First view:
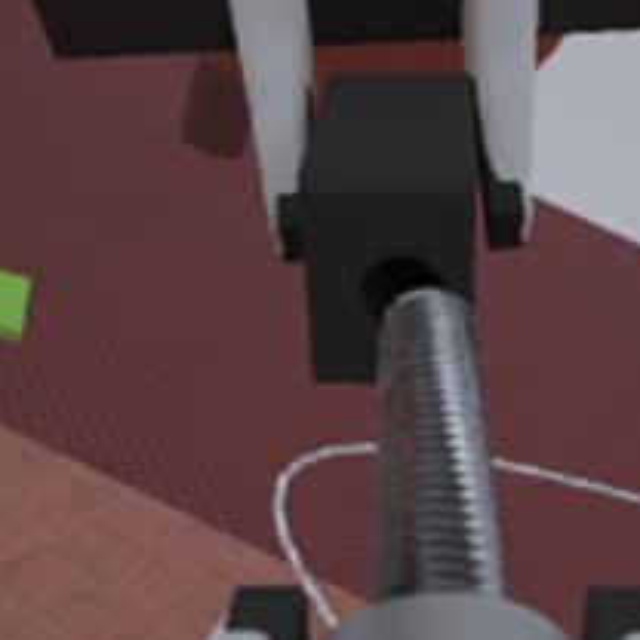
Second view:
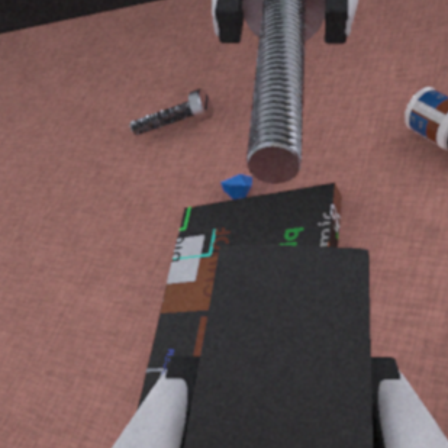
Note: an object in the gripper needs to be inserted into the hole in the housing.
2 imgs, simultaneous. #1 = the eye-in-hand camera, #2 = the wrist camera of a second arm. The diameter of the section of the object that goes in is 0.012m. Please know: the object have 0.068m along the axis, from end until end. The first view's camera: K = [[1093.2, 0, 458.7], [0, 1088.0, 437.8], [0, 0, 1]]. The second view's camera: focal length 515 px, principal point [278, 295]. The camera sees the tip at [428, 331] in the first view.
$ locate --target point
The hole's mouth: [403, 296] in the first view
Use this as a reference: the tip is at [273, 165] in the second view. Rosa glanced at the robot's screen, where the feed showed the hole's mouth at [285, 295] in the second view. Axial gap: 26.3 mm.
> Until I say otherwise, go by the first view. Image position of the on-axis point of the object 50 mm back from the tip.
[440, 617]
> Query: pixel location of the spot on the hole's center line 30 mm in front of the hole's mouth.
[394, 410]
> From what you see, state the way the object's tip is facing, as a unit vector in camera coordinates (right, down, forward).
[-0.04, -0.56, 0.82]
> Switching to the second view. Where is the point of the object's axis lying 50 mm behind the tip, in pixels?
[282, 27]
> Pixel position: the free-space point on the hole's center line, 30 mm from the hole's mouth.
[295, 184]
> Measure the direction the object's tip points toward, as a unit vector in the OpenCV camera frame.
[-0.04, 0.85, -0.52]
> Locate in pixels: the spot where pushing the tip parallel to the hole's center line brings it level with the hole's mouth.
[261, 267]
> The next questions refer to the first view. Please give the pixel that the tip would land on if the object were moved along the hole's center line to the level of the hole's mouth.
[431, 238]
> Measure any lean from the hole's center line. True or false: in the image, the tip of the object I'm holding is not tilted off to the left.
False
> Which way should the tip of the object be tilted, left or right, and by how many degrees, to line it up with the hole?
Right, 2 degrees
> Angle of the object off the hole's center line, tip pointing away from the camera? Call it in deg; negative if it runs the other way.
1
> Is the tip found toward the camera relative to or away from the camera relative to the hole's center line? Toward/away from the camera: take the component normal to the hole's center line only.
Toward
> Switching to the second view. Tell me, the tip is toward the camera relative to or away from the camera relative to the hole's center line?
Toward
